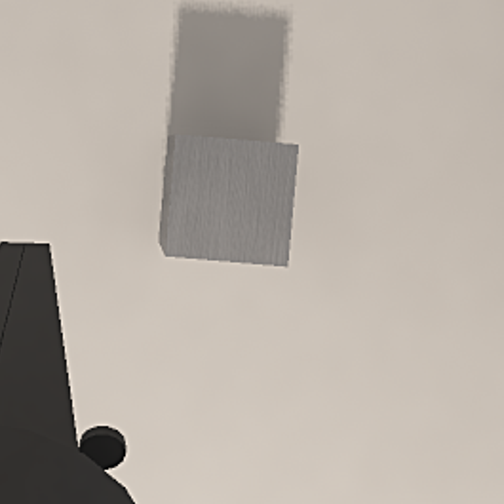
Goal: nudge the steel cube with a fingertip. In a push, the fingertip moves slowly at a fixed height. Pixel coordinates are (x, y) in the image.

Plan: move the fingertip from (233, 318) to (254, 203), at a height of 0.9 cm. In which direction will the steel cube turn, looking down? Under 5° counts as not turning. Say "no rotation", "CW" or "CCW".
CCW

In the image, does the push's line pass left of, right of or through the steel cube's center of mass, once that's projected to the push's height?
Right of it

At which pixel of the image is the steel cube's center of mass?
(223, 196)

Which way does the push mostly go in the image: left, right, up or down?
up
